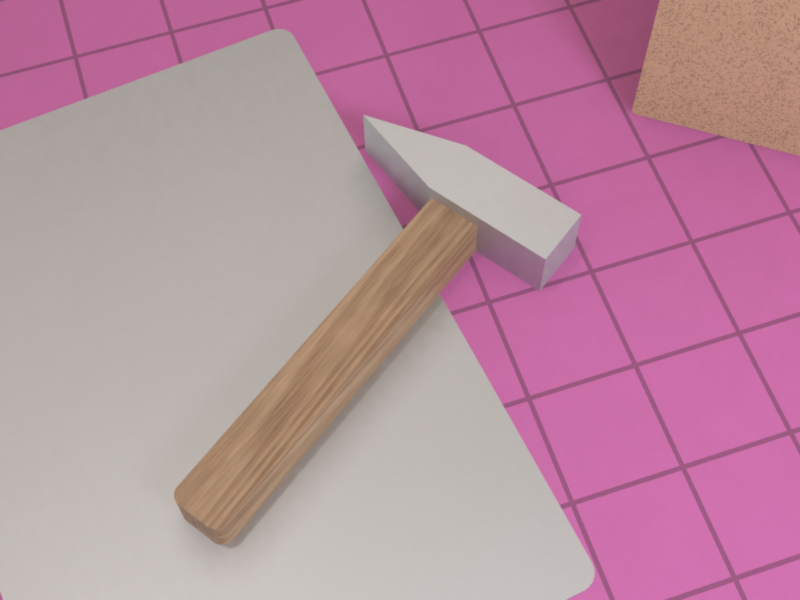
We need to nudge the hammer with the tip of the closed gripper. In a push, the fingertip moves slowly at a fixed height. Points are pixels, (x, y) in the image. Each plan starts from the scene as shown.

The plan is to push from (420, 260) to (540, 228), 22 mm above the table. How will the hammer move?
It slides, and turns counterclockwise by about 20° (seen from above).

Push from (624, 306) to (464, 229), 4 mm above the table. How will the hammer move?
It slides along with almost no turn.

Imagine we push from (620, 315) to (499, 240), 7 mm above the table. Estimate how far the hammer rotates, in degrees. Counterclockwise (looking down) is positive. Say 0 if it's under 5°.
0

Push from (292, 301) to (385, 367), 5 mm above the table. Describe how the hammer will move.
It slides, and turns counterclockwise by about 25° (seen from above).

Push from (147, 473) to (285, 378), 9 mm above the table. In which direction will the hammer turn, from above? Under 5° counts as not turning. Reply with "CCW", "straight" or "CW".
straight
